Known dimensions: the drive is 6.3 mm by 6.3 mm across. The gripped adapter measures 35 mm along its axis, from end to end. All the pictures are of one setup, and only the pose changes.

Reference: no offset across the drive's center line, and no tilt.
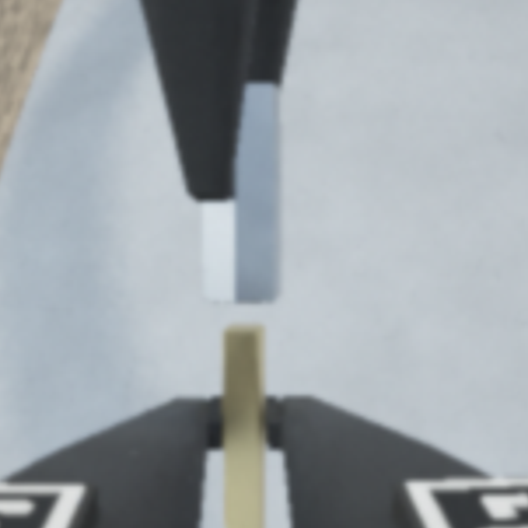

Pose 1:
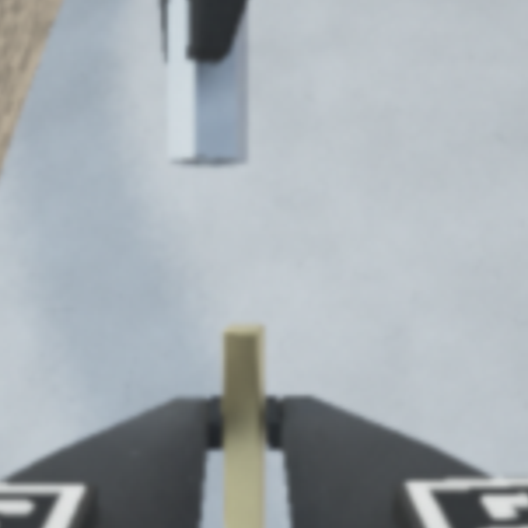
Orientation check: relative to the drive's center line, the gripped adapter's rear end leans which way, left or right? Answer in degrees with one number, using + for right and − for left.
0.8
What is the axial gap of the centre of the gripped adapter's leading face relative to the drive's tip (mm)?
27.2 mm
